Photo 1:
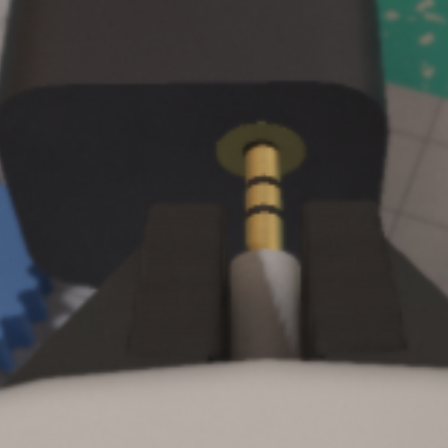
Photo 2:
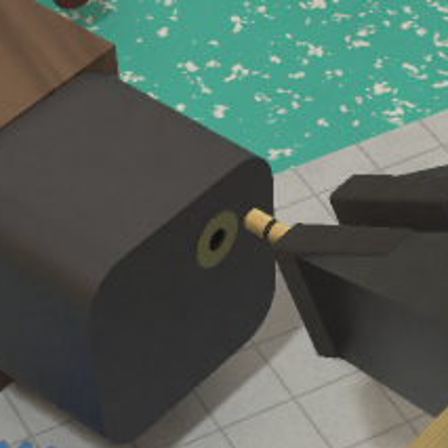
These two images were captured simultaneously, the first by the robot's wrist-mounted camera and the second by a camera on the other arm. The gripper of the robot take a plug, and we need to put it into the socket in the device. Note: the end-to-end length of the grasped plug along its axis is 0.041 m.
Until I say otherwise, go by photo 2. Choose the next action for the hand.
Shift the plug 6 mm down in the image and 7 mm away from the camera. Then slide it straight in.
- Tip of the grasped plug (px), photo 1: (262,152)
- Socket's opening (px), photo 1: (260,151)
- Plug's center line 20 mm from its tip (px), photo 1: (265,323)
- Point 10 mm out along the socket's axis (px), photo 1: (261,225)
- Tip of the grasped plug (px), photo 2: (249,217)
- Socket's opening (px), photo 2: (217,239)
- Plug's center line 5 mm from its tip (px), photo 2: (274,231)
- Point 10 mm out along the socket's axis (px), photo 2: (264,267)
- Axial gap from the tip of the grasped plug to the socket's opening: 7 mm
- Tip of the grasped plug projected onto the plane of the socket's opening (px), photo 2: (215,198)
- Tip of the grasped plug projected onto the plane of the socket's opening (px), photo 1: (262,101)
